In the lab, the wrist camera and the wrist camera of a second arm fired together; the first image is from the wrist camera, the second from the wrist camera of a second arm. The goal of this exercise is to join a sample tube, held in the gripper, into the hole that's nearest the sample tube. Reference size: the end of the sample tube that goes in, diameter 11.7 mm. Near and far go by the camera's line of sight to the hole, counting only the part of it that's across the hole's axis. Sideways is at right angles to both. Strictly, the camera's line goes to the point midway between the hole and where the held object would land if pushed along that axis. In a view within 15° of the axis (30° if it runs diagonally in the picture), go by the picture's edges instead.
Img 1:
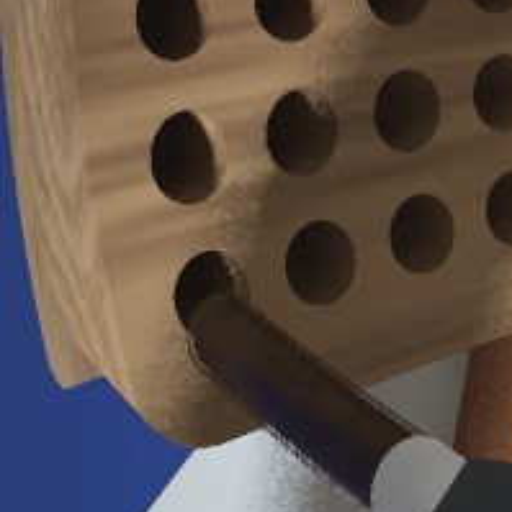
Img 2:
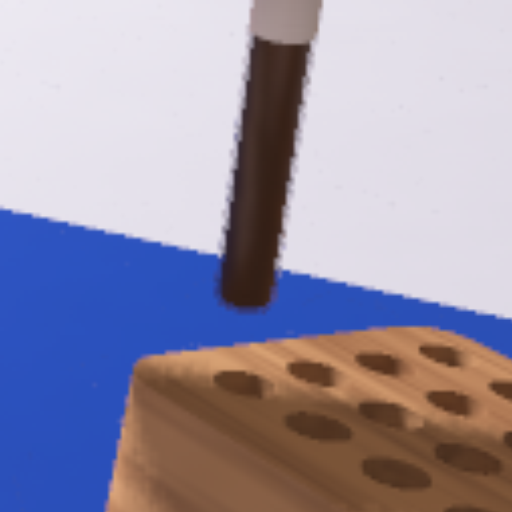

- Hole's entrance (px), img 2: [246, 384]
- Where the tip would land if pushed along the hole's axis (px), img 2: [227, 376]
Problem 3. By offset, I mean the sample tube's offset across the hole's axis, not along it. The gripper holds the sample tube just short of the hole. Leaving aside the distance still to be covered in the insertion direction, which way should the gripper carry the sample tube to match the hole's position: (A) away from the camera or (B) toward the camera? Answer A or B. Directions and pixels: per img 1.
A
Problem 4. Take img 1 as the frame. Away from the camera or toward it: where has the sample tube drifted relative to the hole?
Toward it
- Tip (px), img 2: [243, 300]
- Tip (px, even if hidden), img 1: [219, 331]
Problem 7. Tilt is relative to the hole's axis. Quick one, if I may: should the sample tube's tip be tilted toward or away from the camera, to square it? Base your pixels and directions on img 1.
Away
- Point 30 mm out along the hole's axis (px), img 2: [280, 233]
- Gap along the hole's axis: 15.3 mm
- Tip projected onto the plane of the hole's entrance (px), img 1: [189, 312]
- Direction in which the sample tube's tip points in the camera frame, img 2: [-0.10, 0.77, 0.63]
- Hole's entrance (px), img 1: [212, 296]
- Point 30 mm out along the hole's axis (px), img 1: [278, 334]
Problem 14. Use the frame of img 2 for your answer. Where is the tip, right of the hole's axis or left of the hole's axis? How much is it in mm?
Left, 4.0 mm
